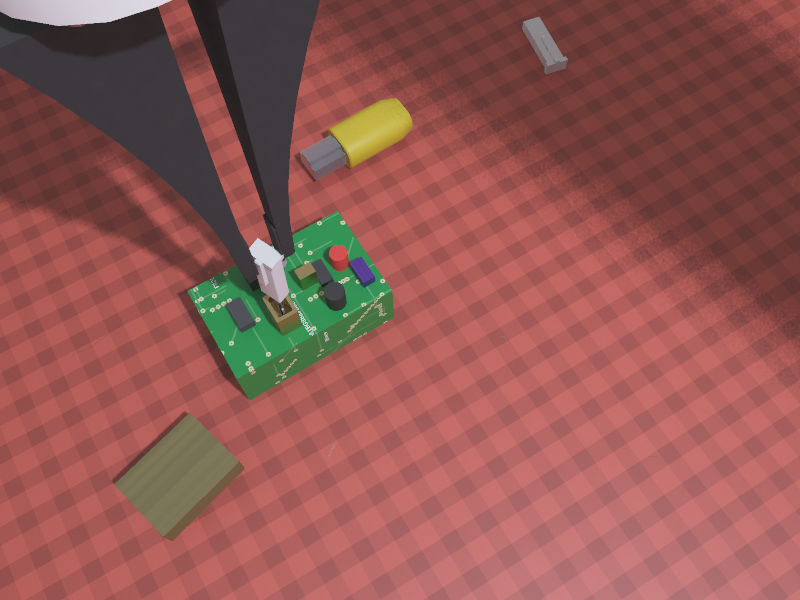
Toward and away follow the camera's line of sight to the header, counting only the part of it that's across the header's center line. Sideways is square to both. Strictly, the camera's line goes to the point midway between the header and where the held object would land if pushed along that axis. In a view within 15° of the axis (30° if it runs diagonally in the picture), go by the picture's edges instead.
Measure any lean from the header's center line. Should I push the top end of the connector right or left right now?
Left
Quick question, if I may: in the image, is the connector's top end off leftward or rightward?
It is off 2° rightward.
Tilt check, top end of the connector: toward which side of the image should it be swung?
Left
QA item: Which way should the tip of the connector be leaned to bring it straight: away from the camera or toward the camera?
The tip should be leaned 2° toward the camera.
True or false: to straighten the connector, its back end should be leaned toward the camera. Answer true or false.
false
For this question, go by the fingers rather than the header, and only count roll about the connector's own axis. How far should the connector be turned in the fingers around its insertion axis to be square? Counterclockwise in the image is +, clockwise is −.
-24°
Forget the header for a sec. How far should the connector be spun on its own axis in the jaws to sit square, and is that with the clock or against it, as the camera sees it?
24 degrees with the clock
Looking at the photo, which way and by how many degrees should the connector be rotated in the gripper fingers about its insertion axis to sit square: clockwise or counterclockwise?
clockwise, 24°
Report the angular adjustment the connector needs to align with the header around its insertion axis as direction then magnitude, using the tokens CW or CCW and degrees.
CW 24
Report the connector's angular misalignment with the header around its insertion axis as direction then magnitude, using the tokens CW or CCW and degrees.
CCW 24
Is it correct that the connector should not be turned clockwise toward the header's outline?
No
